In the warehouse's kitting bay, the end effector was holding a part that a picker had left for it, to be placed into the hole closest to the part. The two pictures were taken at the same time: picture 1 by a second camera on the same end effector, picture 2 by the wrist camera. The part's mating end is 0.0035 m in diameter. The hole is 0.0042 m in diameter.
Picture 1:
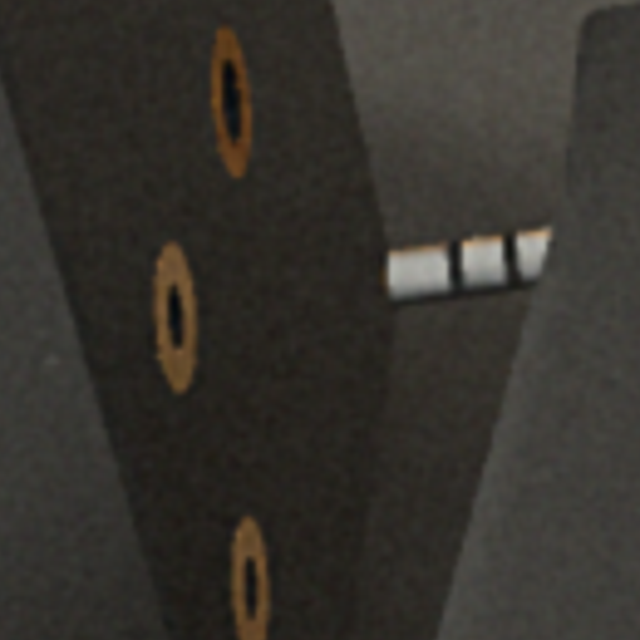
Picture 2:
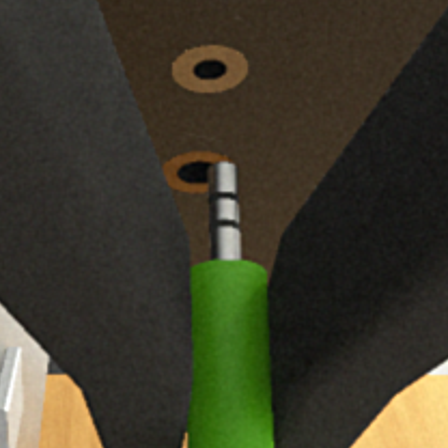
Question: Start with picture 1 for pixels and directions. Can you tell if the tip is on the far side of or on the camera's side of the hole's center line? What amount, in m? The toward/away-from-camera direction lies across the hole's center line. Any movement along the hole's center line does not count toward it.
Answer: 0.001 m to the camera's side
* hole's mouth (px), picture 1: (175, 316)
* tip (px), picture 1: (384, 280)
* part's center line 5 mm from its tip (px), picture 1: (463, 269)
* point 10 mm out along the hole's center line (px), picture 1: (330, 300)
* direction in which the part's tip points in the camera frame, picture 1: [-0.99, 0.14, -0.01]
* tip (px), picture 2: (222, 166)
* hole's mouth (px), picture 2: (209, 69)
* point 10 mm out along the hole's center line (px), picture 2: (212, 139)
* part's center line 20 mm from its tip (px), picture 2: (226, 325)
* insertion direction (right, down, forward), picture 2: [0.00, -0.93, 0.37]
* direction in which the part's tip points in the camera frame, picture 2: [0.00, -0.95, 0.31]
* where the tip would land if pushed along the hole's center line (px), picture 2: (219, 69)
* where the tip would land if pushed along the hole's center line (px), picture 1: (171, 303)
